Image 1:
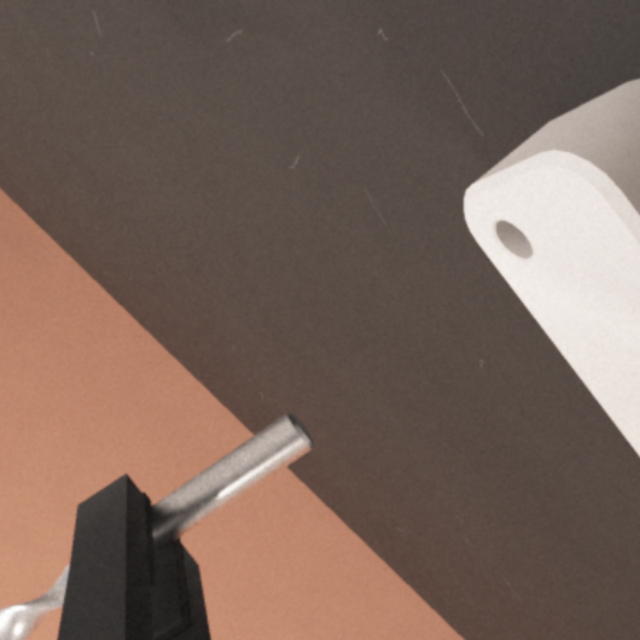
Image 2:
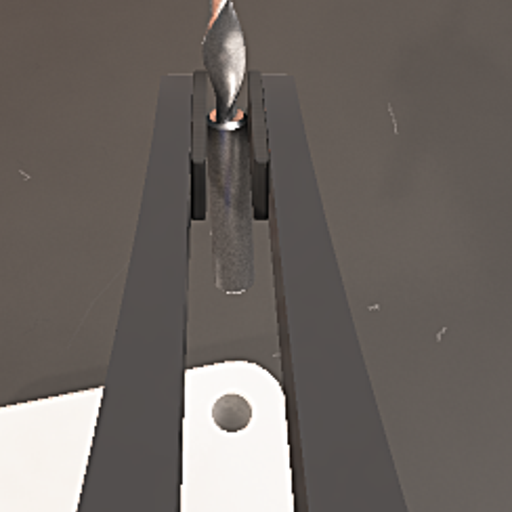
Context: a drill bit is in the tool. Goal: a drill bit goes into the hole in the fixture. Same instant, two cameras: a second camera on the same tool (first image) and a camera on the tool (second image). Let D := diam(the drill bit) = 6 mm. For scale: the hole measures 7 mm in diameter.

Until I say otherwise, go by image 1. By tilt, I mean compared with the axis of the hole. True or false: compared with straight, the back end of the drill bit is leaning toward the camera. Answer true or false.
false
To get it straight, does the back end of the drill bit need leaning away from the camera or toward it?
Toward the camera
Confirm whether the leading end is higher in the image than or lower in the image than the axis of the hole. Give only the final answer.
Lower
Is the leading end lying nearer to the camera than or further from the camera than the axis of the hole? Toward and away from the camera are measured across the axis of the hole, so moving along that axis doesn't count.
Nearer
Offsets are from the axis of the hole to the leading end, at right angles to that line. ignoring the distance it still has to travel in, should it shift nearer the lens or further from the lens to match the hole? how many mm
further from the lens, 3.0 mm
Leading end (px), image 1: (303, 428)
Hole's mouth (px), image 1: (512, 241)
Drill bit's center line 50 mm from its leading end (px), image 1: (25, 616)
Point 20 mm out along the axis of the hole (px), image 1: (408, 326)
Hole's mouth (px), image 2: (231, 411)
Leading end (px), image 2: (234, 283)
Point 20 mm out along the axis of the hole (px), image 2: (233, 346)
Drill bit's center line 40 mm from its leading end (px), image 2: (222, 28)
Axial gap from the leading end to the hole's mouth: 41.8 mm
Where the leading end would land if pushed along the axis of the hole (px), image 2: (231, 431)
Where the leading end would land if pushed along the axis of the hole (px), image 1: (528, 242)
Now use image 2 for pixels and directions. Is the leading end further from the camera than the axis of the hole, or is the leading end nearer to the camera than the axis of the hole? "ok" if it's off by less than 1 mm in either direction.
Nearer
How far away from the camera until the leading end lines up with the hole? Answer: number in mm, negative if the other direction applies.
3.4
